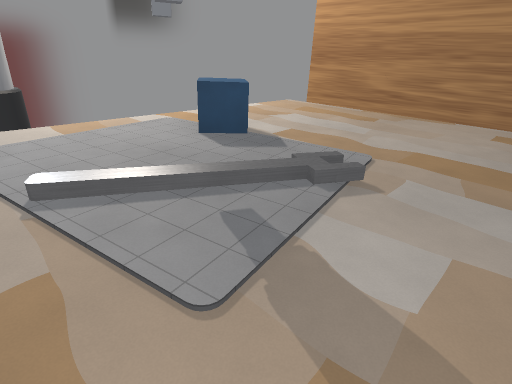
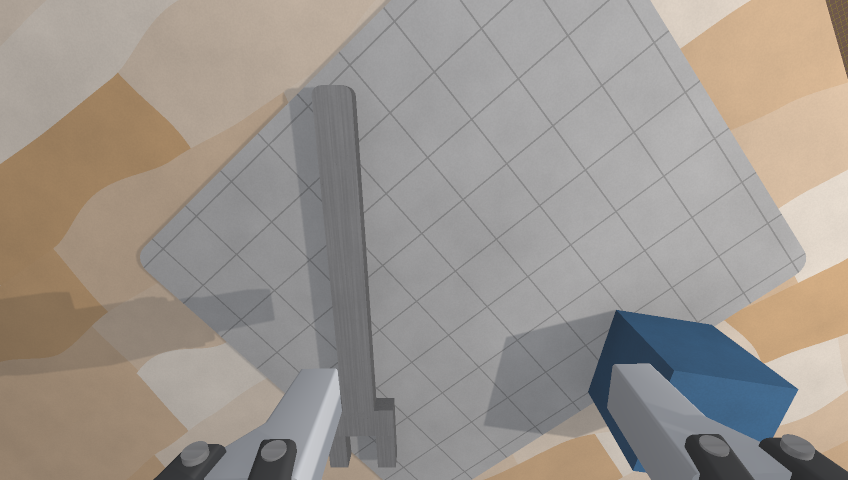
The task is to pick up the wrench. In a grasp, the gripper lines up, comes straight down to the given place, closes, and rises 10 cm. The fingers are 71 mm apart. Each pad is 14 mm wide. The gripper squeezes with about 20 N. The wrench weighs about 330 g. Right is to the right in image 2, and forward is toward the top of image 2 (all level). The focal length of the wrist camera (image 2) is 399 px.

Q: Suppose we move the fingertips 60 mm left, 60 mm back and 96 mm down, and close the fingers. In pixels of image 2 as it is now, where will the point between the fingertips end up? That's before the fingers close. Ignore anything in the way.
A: [340, 364]

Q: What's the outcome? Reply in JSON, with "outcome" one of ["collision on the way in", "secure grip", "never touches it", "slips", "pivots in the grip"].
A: {"outcome": "secure grip"}

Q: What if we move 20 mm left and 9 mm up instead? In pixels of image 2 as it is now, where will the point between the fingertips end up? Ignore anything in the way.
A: [393, 412]

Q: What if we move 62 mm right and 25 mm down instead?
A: [659, 340]

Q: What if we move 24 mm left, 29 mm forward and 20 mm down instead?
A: [386, 259]

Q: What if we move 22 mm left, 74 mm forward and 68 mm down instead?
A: [403, 100]

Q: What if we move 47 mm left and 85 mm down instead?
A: [354, 269]

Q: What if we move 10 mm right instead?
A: [513, 389]

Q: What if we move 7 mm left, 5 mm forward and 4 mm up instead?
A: [446, 381]
